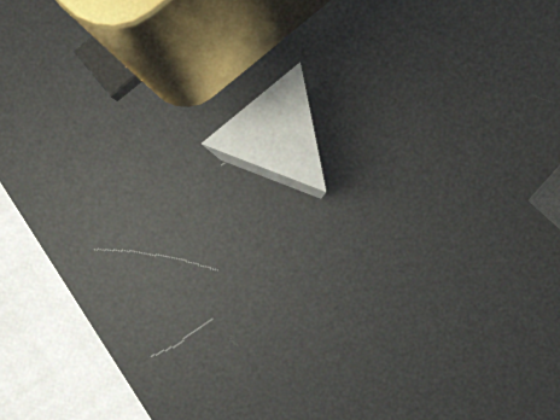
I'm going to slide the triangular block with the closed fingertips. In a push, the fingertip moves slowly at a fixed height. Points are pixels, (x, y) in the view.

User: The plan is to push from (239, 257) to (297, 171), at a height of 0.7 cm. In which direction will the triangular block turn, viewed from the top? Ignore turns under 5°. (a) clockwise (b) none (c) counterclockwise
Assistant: c
